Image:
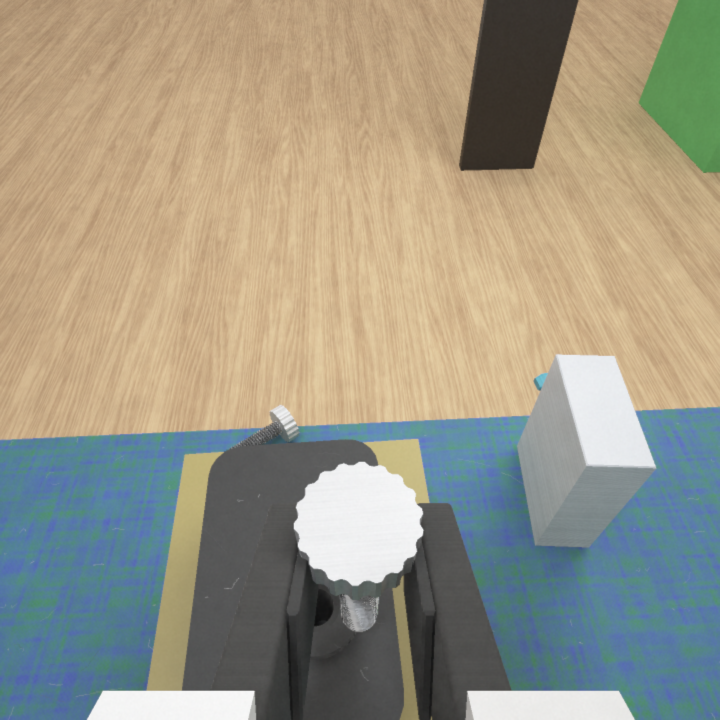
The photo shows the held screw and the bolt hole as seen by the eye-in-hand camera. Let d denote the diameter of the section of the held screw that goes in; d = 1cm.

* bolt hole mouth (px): (315,604)
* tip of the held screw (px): (359,612)
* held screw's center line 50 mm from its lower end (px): (358,538)
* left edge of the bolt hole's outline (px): (297,607)
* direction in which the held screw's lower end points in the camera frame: [0.00, 0.66, 0.76]
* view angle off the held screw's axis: 15.5 degrees
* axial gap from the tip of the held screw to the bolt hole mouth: 0.0080 m
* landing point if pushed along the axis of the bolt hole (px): (359,621)
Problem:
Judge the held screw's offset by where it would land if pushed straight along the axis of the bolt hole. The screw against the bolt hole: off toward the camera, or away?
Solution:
toward the camera
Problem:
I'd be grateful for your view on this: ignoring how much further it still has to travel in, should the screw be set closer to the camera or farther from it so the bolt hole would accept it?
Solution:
farther
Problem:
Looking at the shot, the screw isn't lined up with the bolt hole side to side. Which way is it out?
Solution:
Right
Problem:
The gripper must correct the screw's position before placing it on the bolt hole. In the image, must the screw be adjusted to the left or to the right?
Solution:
To the left
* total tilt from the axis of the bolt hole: 0.2 degrees
